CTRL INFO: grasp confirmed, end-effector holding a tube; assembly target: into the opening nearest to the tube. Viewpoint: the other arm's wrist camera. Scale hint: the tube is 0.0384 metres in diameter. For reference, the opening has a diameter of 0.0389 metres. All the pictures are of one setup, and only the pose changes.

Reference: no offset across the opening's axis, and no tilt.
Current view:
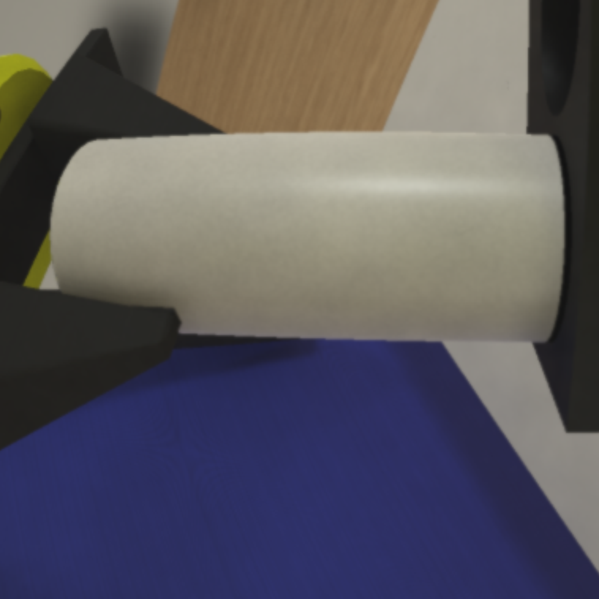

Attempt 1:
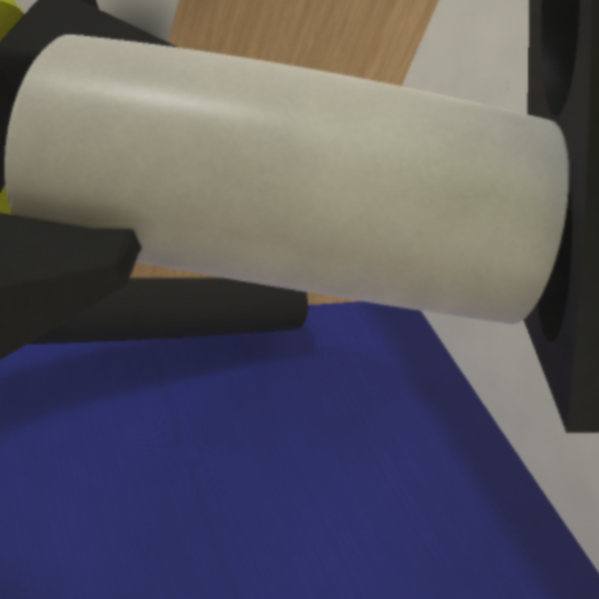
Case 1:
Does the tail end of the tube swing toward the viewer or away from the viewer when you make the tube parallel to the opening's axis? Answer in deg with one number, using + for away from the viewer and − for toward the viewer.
+10.7
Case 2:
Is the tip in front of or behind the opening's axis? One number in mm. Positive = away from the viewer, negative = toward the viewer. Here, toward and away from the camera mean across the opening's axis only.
-1
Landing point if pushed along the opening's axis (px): [551, 222]
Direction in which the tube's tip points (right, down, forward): [0.97, 0.17, 0.18]
